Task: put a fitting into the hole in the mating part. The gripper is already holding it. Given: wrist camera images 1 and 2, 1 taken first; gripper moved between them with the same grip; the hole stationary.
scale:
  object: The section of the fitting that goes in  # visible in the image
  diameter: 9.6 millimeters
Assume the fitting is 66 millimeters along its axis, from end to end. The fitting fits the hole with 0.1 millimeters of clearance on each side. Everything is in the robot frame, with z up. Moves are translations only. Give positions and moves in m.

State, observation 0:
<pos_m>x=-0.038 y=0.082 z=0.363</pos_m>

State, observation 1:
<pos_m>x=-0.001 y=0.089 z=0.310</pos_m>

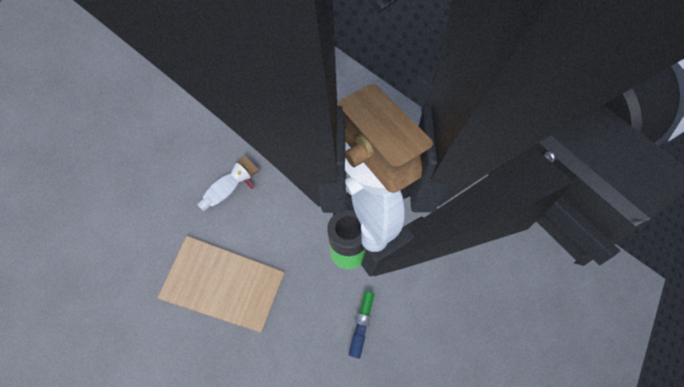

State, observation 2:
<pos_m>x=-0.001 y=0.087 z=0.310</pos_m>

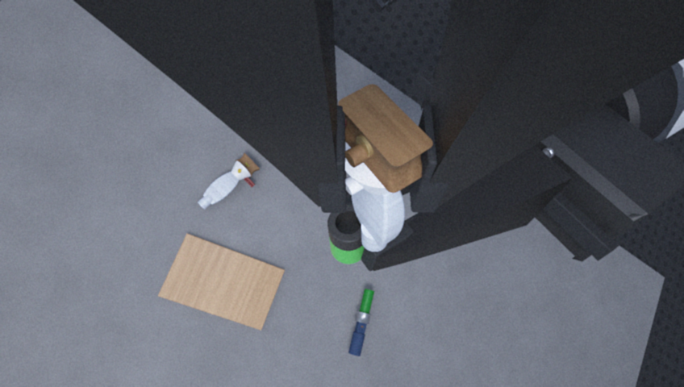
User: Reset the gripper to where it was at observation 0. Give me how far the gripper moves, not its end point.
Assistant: x=-0.037 y=-0.005 z=0.053
